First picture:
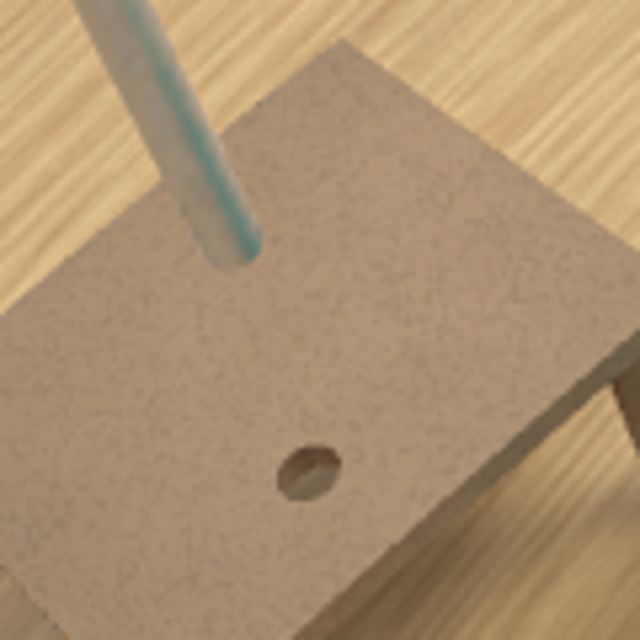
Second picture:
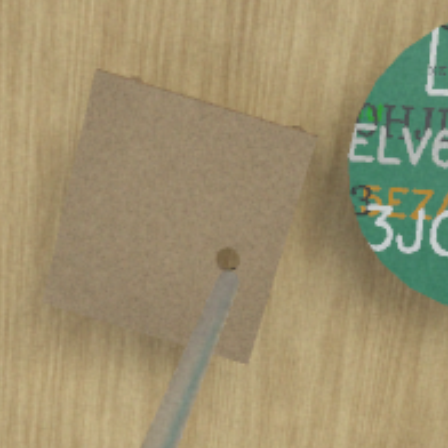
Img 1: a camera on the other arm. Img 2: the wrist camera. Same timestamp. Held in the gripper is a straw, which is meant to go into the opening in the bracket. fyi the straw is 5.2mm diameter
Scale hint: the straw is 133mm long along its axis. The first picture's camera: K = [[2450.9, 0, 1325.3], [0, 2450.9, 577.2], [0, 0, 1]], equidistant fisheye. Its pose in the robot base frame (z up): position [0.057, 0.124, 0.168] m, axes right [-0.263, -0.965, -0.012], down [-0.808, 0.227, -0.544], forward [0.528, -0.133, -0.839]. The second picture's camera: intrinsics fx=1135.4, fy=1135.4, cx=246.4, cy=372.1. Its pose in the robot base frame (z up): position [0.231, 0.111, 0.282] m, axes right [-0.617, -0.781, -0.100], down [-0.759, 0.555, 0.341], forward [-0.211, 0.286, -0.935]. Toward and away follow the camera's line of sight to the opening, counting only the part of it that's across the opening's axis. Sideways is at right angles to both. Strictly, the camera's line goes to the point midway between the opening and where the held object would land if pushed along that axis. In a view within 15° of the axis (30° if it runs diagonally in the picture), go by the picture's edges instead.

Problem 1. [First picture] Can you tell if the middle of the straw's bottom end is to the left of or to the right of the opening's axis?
Right
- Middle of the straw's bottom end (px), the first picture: [234, 245]
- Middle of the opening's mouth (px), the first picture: [308, 473]
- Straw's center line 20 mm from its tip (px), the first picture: [145, 69]
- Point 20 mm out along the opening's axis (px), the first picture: [228, 331]
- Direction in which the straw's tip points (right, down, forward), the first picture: [0.01, 0.54, 0.84]
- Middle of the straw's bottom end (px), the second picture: [228, 282]
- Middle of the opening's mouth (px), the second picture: [227, 259]
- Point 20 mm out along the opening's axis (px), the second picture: [217, 280]
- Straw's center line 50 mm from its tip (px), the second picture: [198, 353]
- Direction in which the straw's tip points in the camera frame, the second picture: [0.10, -0.34, 0.94]
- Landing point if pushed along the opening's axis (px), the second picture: [241, 250]
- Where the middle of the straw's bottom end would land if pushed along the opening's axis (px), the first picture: [352, 465]
